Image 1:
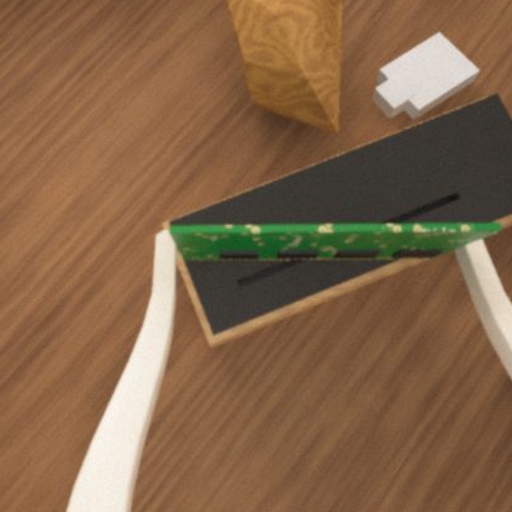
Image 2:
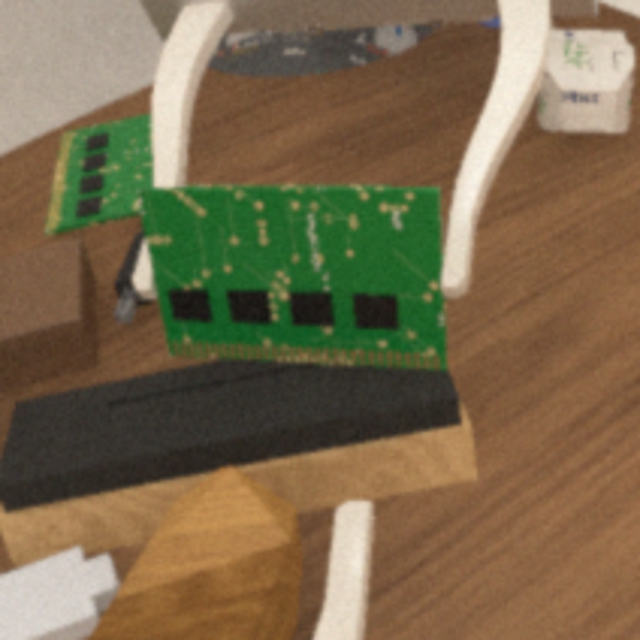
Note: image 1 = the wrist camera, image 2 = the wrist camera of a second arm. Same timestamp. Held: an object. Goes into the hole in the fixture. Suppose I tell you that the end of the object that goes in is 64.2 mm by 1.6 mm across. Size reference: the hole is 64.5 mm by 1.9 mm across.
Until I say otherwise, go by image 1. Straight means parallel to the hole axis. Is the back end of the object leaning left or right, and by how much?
Left, 2.0°

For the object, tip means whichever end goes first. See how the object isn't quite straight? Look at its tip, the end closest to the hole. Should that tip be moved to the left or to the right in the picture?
Left

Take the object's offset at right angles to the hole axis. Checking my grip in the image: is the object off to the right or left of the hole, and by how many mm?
Left, 12 mm

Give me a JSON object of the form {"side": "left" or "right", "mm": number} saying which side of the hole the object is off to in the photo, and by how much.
{"side": "left", "mm": 12}

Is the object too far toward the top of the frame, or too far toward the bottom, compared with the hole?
Too far toward the bottom

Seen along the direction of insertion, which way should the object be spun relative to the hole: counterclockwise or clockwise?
It should be spun counterclockwise.

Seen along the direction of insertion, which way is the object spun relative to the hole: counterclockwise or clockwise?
It's spun clockwise.
